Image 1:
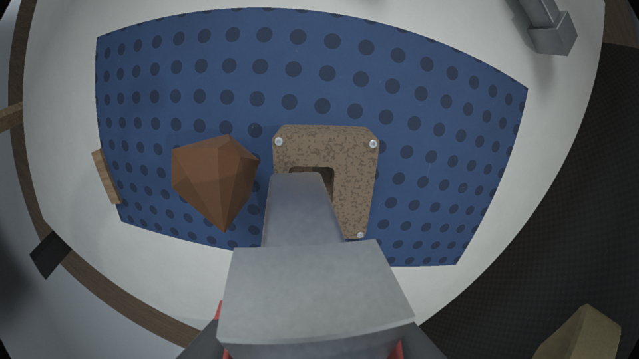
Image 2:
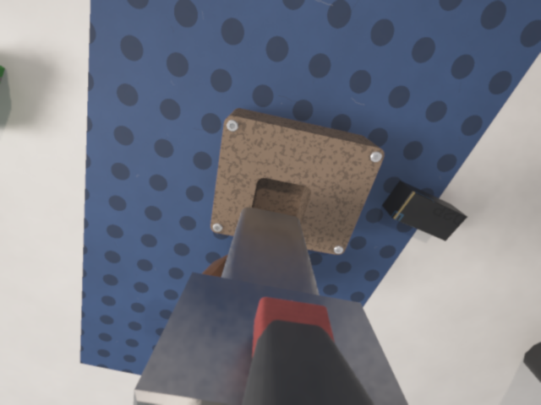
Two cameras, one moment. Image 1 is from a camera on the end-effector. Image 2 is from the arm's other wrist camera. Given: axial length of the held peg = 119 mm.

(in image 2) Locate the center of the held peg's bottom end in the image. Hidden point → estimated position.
[266, 237]
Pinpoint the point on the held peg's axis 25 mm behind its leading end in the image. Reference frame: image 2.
[265, 258]
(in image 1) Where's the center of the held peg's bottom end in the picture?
[296, 195]
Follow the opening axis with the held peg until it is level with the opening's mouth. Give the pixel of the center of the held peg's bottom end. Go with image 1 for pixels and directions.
[298, 179]
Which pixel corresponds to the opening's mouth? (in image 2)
[279, 206]
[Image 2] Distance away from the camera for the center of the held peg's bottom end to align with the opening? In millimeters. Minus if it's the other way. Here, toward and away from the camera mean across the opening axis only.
-8.7
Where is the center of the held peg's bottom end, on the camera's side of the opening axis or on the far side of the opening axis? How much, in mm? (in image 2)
8.7 mm to the far side
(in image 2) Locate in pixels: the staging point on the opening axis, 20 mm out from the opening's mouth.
[280, 221]
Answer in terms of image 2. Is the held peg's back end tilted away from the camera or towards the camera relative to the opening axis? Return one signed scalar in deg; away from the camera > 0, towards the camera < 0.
-8
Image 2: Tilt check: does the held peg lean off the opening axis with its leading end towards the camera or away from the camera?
away
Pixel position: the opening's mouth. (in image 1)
[311, 187]
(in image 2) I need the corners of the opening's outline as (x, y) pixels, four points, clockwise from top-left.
[258, 176], [313, 187], [298, 233], [248, 224]
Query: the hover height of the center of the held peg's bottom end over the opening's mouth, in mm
25.4
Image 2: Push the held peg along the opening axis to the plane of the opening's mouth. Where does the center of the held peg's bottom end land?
[266, 217]
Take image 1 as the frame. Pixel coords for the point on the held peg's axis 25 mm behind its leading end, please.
[298, 213]
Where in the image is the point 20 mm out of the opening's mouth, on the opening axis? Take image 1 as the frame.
[310, 199]
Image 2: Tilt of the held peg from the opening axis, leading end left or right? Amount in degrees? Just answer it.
0°
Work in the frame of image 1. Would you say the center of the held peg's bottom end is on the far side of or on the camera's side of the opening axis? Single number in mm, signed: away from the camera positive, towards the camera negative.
-5.6
